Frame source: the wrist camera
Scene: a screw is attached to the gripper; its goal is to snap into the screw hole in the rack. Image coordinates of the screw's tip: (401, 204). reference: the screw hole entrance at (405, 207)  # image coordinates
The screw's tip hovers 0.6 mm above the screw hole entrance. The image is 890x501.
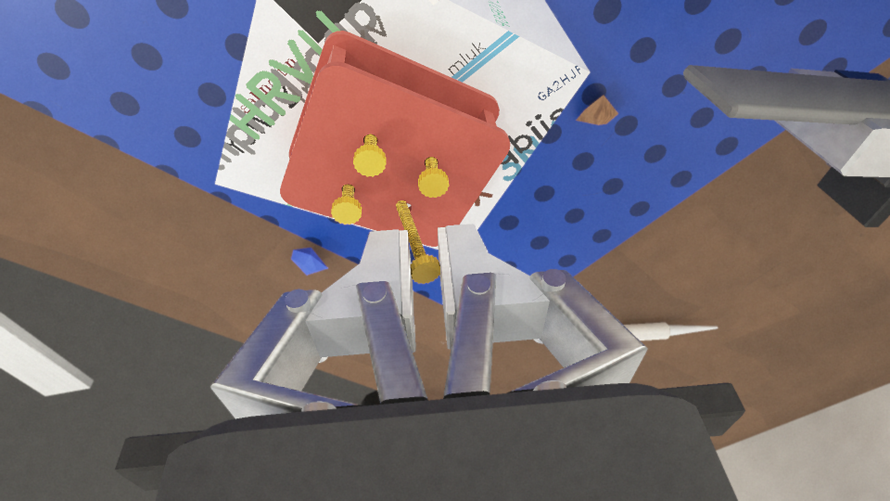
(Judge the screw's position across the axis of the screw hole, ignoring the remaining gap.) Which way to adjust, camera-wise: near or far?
Far.
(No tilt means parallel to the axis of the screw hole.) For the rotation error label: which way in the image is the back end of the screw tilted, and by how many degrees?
Right, 12°
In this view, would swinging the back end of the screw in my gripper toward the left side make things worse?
No
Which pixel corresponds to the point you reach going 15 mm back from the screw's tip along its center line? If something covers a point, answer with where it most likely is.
(415, 242)
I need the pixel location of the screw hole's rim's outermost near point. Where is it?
(405, 202)
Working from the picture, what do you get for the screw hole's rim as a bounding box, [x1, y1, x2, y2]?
[399, 202, 412, 212]
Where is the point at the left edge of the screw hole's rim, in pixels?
(399, 208)
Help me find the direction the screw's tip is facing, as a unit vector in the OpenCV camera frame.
[-0.29, -0.67, 0.68]
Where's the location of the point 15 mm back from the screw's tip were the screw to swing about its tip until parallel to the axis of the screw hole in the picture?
(402, 244)
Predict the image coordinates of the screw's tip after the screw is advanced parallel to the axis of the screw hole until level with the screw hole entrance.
(401, 203)
